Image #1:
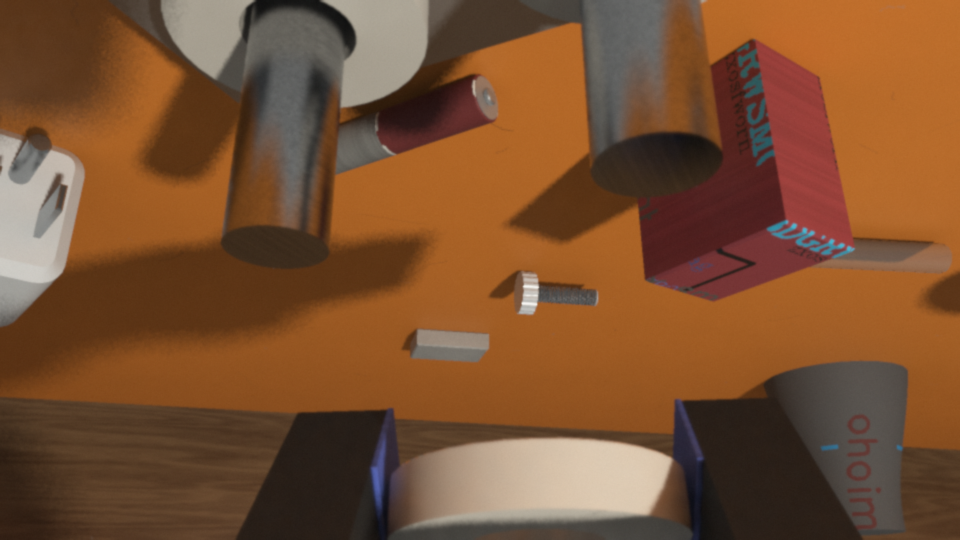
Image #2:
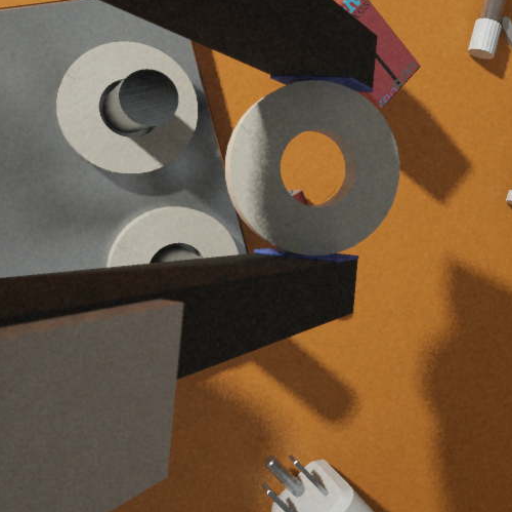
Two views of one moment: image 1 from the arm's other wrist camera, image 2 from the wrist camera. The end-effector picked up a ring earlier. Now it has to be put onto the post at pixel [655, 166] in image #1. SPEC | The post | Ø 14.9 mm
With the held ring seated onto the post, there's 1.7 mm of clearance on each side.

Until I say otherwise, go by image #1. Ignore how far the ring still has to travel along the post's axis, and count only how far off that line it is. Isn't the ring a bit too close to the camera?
No

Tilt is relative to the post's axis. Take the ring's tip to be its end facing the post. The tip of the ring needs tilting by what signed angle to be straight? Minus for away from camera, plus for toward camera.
+7°

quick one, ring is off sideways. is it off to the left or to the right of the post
to the left

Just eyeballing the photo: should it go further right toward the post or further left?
It should go further right.
